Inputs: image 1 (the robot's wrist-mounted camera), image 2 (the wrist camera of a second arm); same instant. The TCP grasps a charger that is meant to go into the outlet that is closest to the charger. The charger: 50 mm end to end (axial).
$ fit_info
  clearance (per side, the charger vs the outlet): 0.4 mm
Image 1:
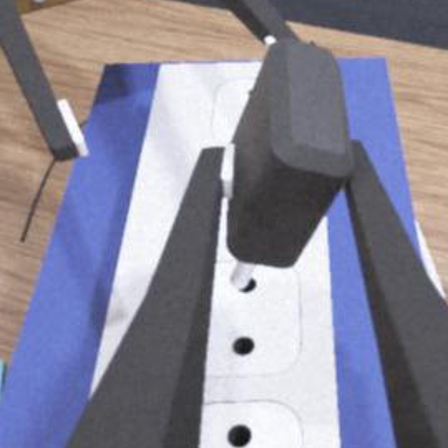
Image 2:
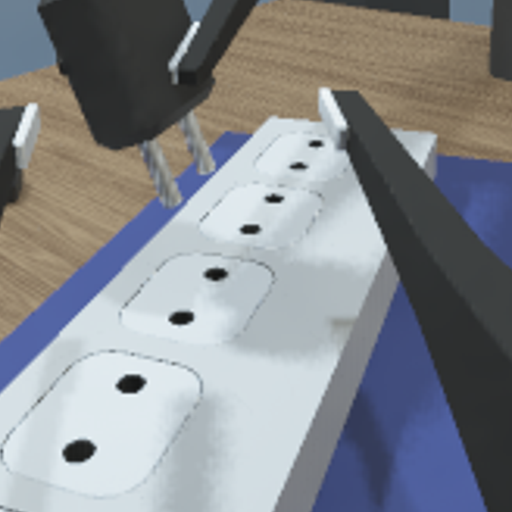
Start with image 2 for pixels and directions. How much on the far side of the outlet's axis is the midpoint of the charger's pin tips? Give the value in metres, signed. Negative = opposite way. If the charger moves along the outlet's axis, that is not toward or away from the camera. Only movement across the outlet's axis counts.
0.000
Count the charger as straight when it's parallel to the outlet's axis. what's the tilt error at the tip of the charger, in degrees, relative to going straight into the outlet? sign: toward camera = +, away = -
+11.3°
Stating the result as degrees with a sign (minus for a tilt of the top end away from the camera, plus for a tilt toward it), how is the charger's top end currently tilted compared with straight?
-11.3°
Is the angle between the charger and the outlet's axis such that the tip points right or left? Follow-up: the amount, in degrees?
18.4 degrees right
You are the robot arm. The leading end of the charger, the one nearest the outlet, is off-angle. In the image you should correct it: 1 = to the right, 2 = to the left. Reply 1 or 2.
2
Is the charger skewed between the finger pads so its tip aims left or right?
Right
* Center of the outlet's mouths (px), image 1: (245, 314)
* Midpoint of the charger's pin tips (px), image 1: (237, 247)
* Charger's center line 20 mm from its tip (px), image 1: (264, 193)
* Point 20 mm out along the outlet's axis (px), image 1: (238, 266)
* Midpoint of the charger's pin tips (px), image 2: (191, 187)
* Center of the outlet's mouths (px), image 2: (199, 294)
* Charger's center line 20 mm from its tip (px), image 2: (156, 103)
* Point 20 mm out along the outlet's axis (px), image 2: (194, 217)
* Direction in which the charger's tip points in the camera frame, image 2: [0.37, 0.91, 0.18]
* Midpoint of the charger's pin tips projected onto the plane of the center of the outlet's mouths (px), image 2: (198, 294)
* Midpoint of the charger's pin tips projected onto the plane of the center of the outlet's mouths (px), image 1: (246, 314)
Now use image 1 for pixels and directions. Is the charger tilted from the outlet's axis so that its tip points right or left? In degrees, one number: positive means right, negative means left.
-20.9
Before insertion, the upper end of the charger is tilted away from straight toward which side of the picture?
Right
